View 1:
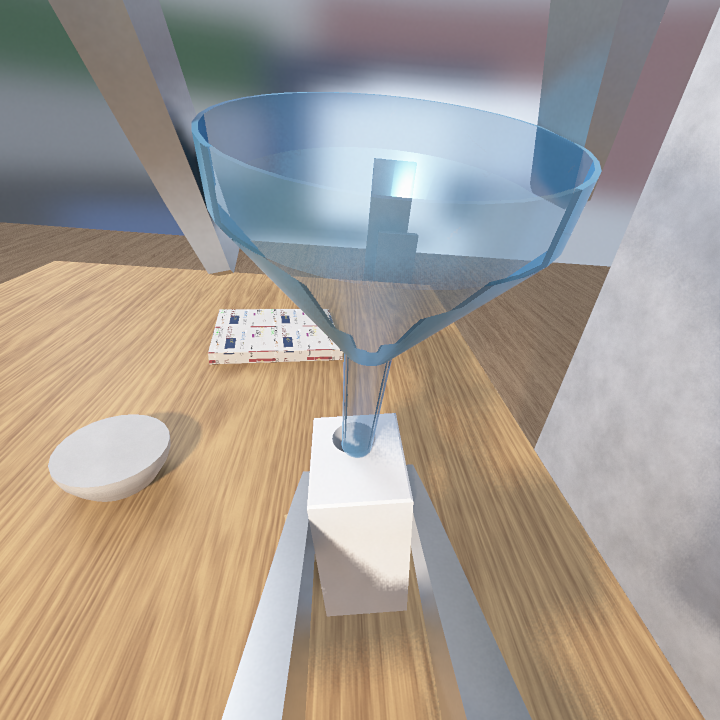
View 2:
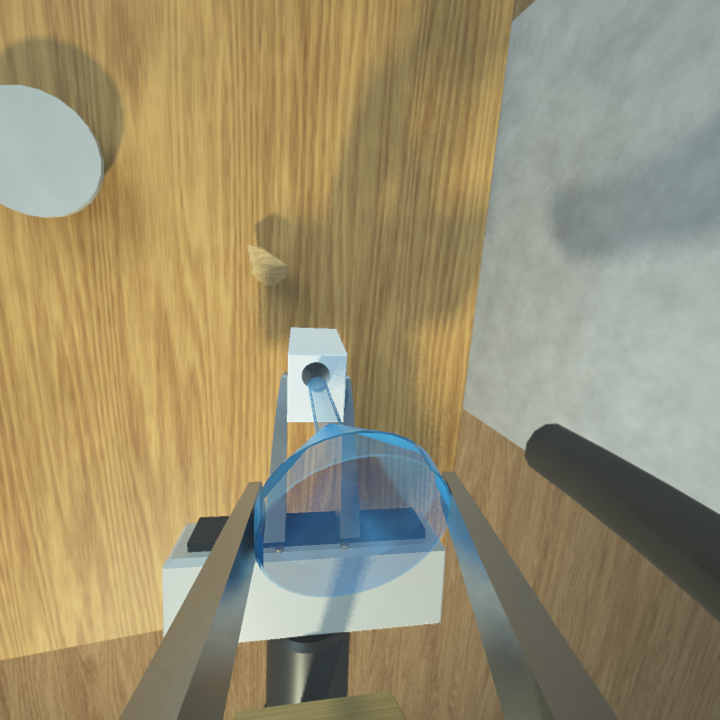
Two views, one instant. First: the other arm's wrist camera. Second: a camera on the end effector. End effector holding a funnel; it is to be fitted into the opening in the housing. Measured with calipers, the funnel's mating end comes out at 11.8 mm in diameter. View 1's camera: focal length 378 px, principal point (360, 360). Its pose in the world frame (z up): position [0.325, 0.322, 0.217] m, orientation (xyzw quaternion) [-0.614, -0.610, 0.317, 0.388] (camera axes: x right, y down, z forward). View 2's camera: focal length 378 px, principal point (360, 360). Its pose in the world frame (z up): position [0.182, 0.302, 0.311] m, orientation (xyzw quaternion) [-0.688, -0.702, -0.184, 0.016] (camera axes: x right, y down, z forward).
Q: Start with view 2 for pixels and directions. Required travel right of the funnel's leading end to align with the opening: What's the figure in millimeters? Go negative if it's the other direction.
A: -0.1
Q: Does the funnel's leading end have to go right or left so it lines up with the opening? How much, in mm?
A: left, 0.1 mm
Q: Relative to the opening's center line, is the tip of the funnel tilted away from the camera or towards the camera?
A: towards
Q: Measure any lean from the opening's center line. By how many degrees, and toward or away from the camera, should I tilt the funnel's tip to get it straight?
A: 11 degrees, away from the camera.
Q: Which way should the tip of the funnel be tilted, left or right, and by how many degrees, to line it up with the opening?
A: Right, 4 degrees
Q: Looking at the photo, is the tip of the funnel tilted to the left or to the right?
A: To the left.
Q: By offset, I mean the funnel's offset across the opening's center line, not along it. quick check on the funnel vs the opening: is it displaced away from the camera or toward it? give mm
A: away from the camera, 4.6 mm
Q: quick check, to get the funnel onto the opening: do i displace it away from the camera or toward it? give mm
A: toward the camera, 4.6 mm
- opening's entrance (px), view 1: (353, 437)
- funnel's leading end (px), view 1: (356, 444)
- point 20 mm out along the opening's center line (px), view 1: (350, 387)
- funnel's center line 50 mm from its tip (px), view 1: (373, 313)
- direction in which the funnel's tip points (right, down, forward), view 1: [-0.08, 0.73, 0.68]
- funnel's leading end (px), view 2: (317, 385)
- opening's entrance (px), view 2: (315, 375)
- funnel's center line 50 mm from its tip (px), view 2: (336, 453)
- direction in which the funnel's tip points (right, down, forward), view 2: [-0.24, -0.45, 0.86]
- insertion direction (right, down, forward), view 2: [-0.15, -0.28, 0.95]
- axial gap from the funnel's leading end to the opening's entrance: 1.1 mm
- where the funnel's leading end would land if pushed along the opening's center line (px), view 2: (317, 384)
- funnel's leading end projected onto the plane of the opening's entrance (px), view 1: (357, 447)
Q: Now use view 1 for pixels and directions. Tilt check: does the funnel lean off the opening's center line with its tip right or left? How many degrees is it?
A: left, 6 degrees
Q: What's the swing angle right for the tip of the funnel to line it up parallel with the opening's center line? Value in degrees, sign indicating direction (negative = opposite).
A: 6
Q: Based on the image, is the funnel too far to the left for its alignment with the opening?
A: No
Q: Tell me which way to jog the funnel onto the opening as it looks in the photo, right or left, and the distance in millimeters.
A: Left, 0.8 millimeters
